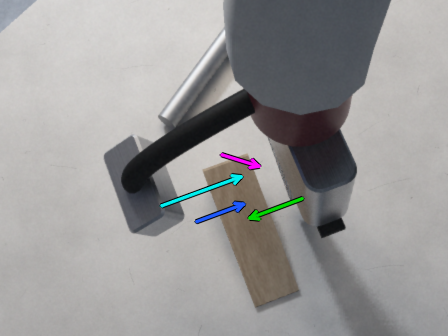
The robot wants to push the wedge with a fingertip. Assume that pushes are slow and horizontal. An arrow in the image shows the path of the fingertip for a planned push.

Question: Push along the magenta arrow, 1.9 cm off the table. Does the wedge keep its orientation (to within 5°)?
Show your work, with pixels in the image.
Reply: The push goes from [221, 154] to [258, 166].
In the image, it goes mostly right.
The center of mass is at [245, 216].
The push's line passes above the center of mass.
Pushing right, above the center of mass, turns it clockwise.
Answer: No.
